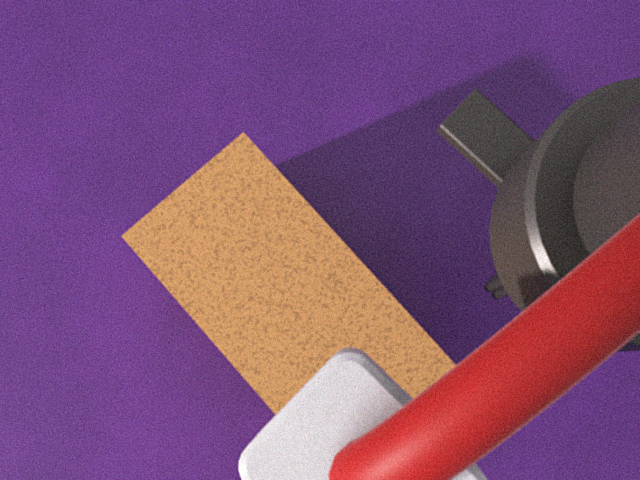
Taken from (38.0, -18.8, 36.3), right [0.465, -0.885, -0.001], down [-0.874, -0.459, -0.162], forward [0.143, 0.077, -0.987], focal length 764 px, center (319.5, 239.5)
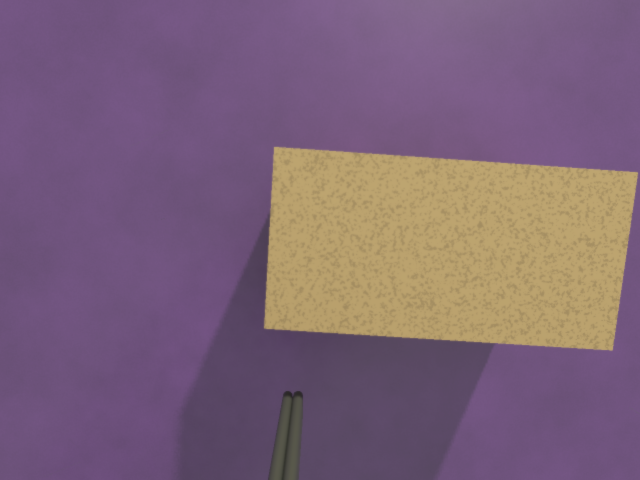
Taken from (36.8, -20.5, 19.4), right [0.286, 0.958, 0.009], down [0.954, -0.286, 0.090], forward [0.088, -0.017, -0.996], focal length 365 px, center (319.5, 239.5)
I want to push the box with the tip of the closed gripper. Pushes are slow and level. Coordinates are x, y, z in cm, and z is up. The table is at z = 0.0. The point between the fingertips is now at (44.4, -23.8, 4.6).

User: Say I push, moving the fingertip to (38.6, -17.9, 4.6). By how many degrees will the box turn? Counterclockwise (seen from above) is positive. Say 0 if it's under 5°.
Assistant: -25

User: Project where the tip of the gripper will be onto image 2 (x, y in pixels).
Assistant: (391, 231)

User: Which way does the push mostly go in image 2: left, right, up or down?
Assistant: up

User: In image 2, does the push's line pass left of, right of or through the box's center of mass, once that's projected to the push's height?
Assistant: Left of it

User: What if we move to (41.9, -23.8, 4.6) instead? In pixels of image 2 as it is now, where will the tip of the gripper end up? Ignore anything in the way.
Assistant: (275, 350)

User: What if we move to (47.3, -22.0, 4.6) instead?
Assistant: (353, 453)

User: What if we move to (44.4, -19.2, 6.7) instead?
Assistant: (412, 397)

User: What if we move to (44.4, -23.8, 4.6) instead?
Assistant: (294, 403)

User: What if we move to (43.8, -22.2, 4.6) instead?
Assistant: (326, 379)
